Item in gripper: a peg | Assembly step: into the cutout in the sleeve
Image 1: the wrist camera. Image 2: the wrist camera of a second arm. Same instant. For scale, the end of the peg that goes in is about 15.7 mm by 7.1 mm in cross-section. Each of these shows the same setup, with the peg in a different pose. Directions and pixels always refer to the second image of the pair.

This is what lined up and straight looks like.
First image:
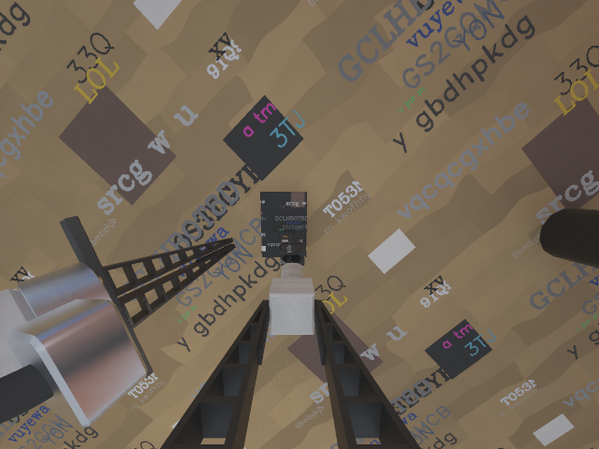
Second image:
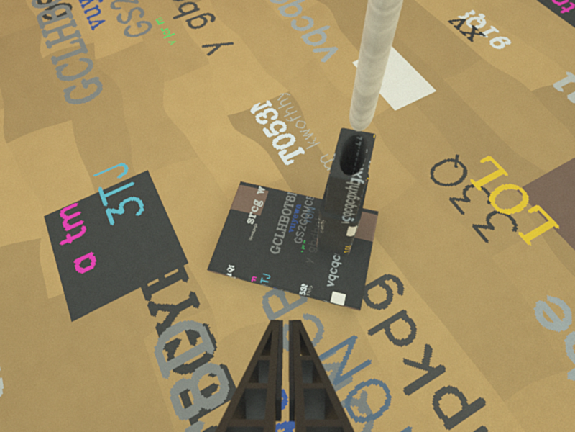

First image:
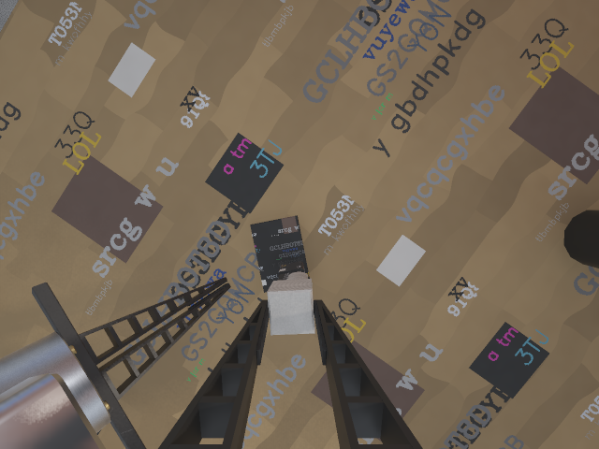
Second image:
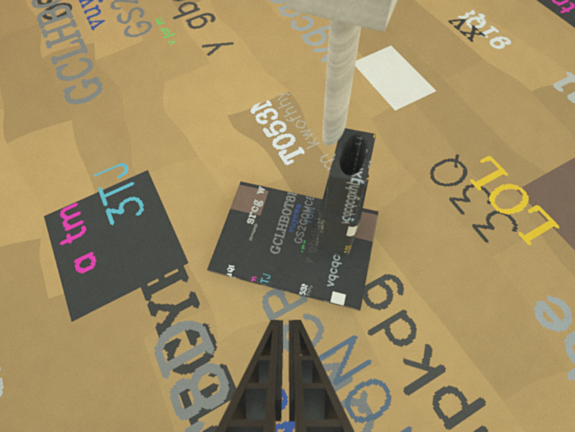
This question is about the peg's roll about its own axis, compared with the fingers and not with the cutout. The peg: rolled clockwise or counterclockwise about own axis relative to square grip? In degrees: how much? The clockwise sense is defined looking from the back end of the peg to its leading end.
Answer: counterclockwise, 4 degrees
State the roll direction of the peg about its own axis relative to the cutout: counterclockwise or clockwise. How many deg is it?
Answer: clockwise, 7 degrees

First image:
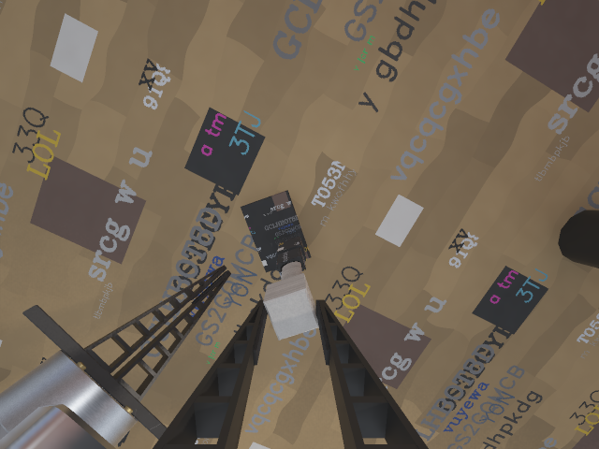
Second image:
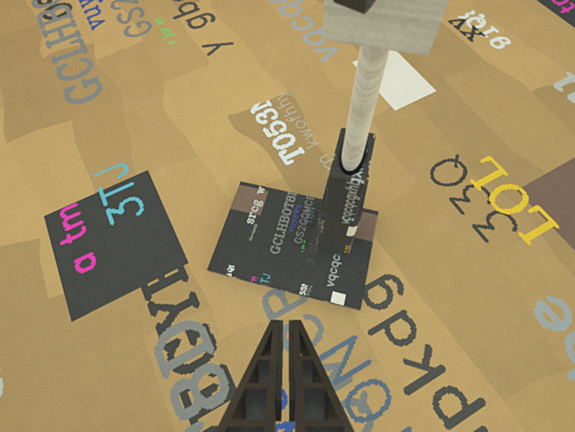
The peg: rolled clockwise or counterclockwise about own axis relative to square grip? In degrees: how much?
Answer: counterclockwise, 19 degrees
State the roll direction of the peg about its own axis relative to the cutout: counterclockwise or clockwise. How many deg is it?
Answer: 0 degrees

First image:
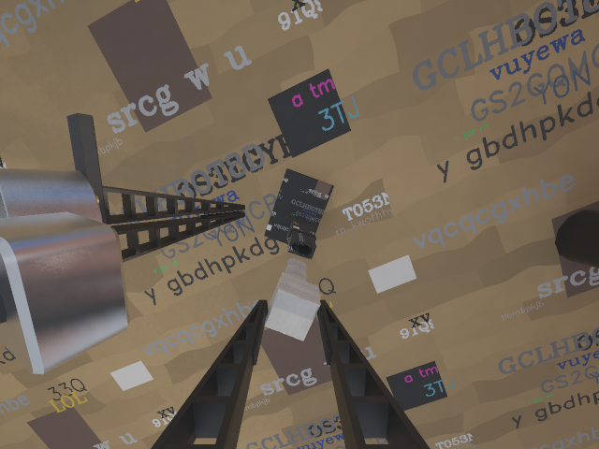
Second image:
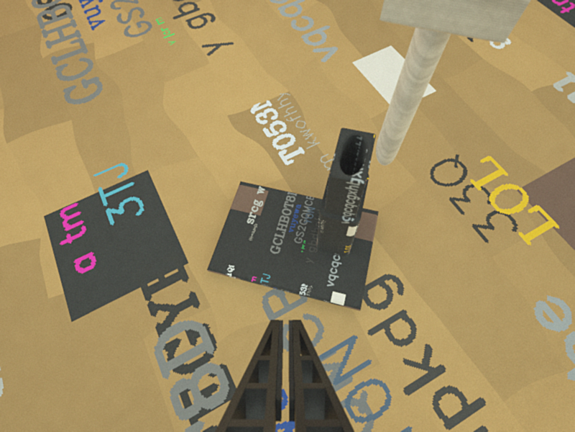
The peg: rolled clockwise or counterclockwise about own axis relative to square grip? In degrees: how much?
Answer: clockwise, 22 degrees
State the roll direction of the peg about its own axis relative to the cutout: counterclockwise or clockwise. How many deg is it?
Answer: clockwise, 2 degrees

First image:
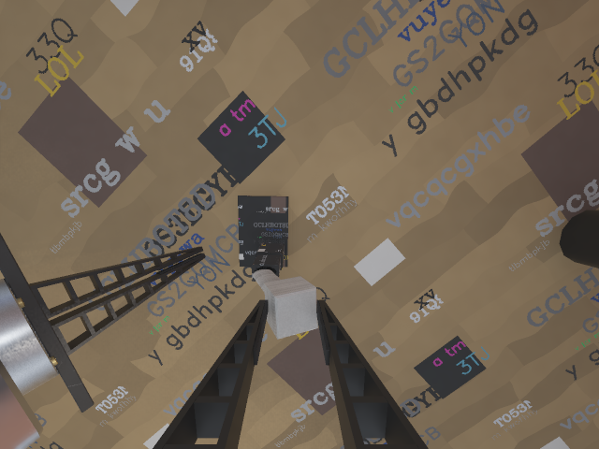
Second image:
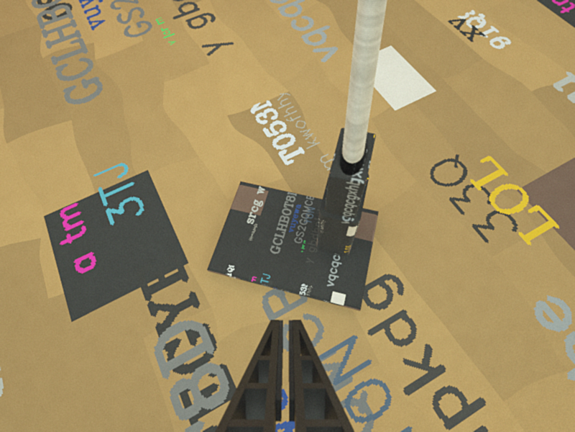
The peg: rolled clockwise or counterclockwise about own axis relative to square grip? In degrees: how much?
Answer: counterclockwise, 4 degrees
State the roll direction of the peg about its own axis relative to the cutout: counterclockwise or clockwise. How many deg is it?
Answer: counterclockwise, 4 degrees

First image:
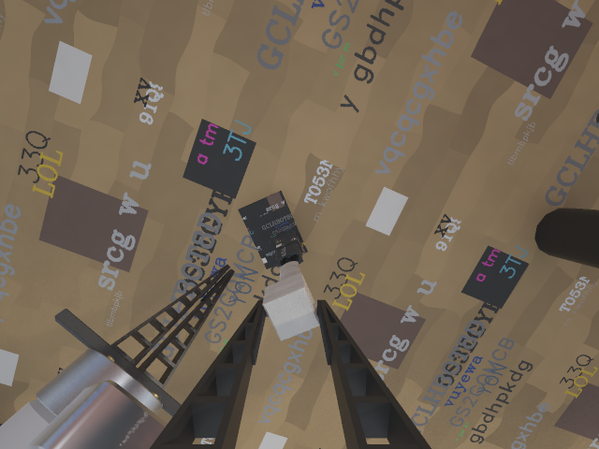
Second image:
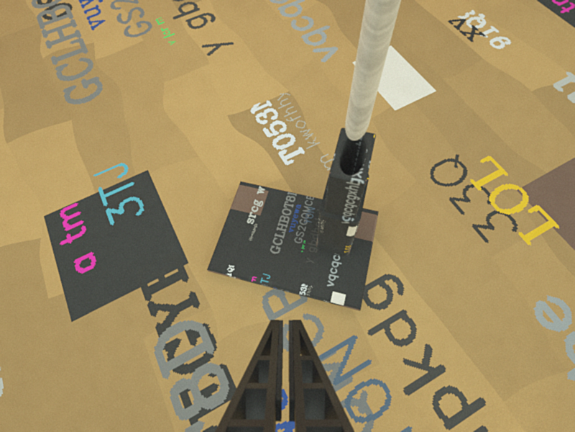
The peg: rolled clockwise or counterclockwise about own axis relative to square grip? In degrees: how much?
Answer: counterclockwise, 23 degrees
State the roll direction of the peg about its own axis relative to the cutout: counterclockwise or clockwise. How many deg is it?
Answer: 0 degrees
